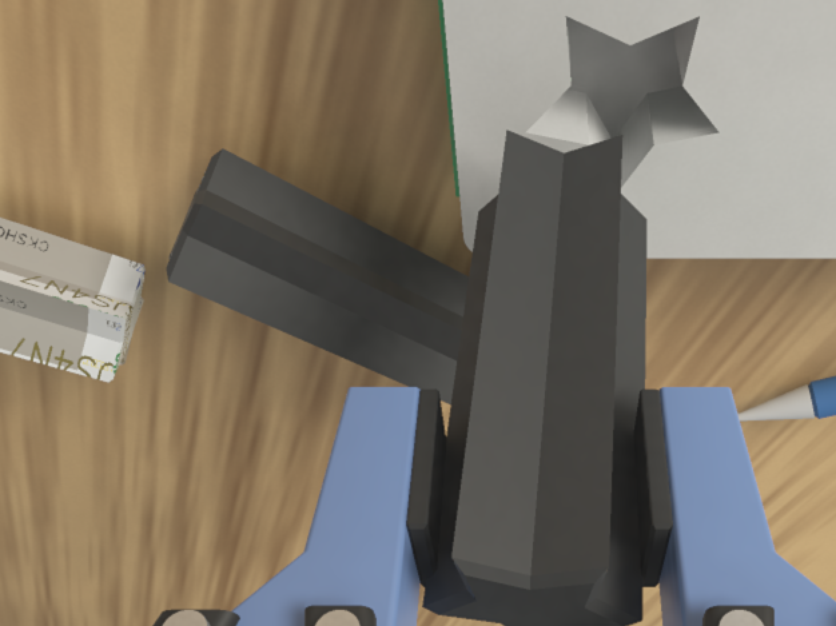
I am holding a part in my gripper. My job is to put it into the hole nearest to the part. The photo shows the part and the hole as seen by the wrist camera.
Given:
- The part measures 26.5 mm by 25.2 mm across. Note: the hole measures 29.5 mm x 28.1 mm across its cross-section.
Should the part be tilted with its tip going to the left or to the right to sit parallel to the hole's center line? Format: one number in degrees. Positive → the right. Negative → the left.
-5
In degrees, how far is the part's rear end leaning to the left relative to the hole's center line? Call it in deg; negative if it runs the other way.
5
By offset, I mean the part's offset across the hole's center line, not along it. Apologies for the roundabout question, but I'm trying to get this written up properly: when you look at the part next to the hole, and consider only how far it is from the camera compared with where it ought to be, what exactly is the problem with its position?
It's too far from the camera
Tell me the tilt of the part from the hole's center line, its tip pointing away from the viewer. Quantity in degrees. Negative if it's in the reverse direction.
-6
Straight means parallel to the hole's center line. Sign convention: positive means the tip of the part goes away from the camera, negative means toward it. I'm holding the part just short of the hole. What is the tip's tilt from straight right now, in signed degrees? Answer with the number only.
-6
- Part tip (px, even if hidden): (563, 188)
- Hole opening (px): (625, 102)
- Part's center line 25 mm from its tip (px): (553, 316)
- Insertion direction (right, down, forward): [0.00, -0.81, 0.58]
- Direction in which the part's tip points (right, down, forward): [0.07, -0.87, 0.48]
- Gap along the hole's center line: 6 mm
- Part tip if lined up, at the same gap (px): (627, 127)
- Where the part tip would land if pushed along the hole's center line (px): (562, 163)
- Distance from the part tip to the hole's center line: 14 mm
